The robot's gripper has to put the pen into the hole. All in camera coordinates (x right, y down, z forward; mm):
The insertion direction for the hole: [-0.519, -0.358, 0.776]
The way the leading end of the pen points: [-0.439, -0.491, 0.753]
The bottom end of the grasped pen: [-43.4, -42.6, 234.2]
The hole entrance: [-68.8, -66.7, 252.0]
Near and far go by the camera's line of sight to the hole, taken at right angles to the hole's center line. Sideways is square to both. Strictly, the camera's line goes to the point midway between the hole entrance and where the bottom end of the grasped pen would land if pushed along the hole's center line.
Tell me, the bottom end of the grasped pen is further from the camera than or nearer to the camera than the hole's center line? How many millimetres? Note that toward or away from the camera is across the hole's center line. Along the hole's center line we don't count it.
14.7 mm further

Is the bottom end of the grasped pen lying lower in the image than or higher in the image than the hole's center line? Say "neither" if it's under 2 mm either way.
lower

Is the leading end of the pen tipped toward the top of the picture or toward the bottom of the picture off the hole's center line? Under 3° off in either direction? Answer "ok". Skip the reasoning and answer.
up
